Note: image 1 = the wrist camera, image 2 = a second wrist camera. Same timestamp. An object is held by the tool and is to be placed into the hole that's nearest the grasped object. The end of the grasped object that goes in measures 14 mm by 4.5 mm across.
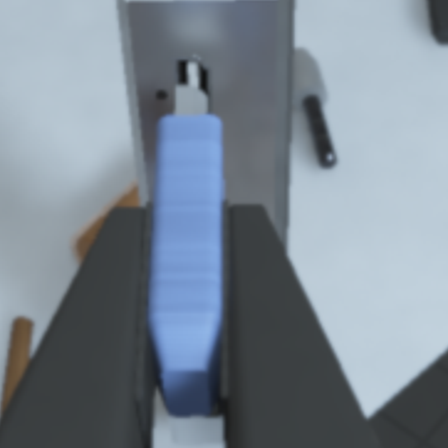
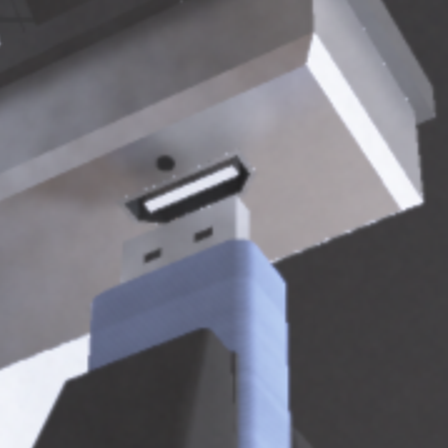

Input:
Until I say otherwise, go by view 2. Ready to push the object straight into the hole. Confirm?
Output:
Yes. It's lined up and straight, so slide it straight in.
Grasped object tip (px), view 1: [192, 117]
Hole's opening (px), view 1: [193, 93]
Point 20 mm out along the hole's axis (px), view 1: [190, 184]
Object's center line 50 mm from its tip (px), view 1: [186, 388]
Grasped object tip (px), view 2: [189, 230]
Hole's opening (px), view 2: [190, 194]
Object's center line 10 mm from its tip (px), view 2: [188, 298]
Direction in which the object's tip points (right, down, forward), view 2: [-0.03, -0.80, 0.60]
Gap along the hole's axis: 5.6 mm
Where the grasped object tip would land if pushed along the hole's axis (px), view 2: [190, 194]
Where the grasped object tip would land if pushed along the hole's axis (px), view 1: [193, 93]
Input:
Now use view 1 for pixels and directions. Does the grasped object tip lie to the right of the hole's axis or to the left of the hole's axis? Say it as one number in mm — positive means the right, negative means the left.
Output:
0.0
